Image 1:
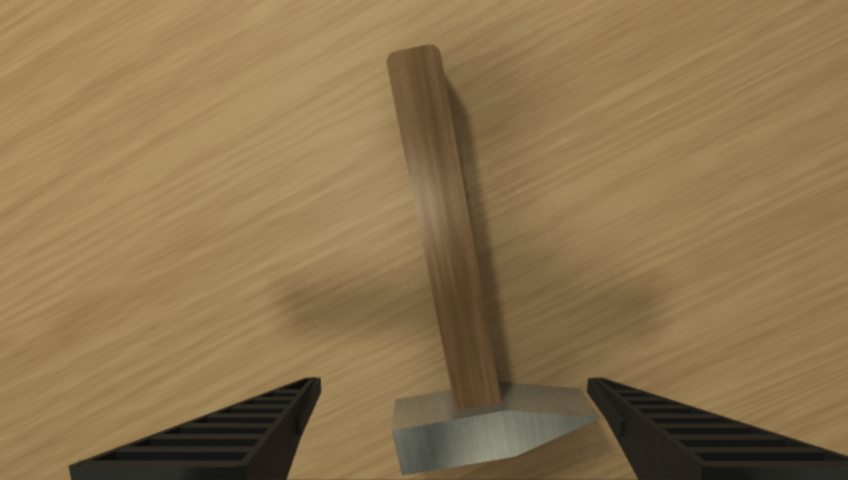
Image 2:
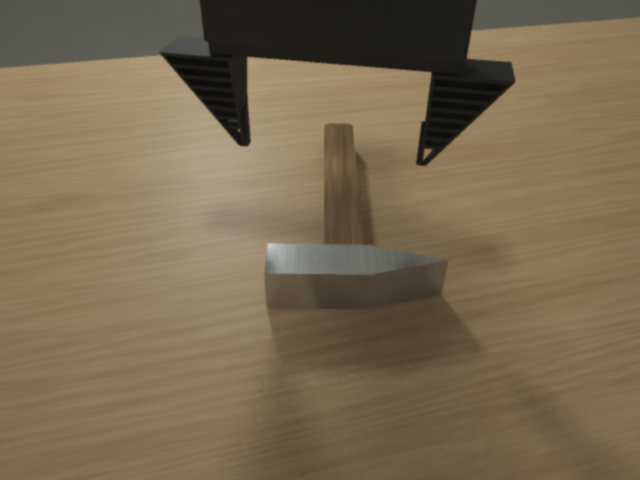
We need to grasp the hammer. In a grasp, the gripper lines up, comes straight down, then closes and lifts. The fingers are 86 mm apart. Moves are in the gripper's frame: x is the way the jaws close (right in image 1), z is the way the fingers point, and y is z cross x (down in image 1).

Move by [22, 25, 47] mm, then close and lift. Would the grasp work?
Yes

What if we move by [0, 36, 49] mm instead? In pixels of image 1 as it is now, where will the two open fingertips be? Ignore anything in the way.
[352, 397] and [537, 397]

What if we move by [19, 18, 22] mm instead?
[386, 395] and [608, 395]

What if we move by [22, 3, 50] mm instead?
[398, 330] and [589, 330]

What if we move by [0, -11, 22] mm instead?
[334, 325] and [565, 326]

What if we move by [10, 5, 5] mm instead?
[356, 391] and [609, 391]

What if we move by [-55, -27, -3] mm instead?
[135, 309] and [417, 309]

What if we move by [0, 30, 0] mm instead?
[325, 466] and [579, 466]
